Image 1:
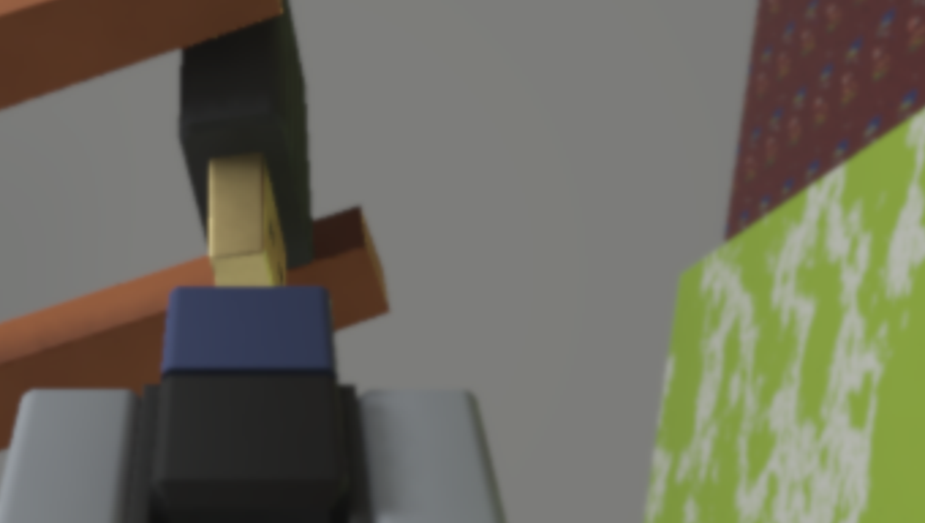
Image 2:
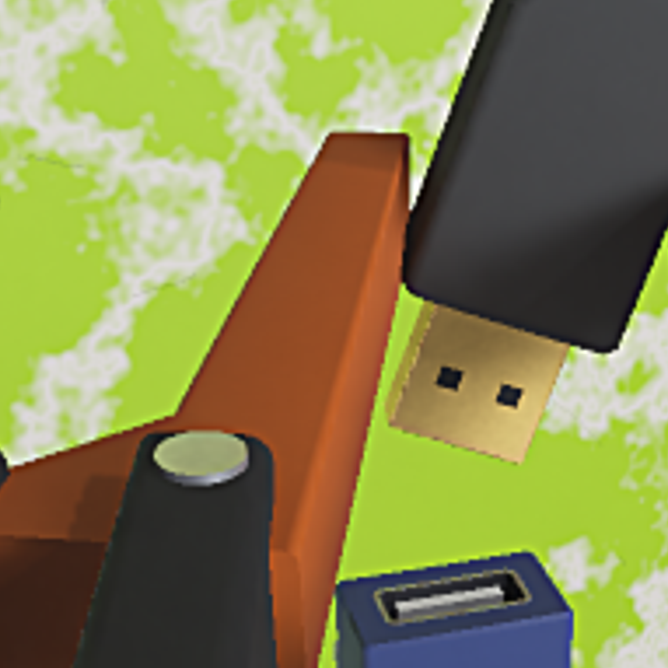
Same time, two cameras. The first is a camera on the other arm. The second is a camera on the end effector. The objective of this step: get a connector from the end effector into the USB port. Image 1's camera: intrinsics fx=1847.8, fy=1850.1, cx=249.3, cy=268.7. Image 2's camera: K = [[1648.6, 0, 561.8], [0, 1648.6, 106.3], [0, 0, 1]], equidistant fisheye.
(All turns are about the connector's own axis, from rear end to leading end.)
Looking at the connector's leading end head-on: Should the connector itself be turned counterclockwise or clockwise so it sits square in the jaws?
Counterclockwise

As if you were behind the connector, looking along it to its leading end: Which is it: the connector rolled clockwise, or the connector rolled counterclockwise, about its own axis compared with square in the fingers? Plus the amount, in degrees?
11 degrees counterclockwise

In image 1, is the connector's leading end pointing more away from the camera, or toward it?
Toward

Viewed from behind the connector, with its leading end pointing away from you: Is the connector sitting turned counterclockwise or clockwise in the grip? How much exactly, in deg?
11 degrees counterclockwise

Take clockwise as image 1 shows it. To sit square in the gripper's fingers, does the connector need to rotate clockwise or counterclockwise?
Counterclockwise

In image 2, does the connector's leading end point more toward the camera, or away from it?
Away
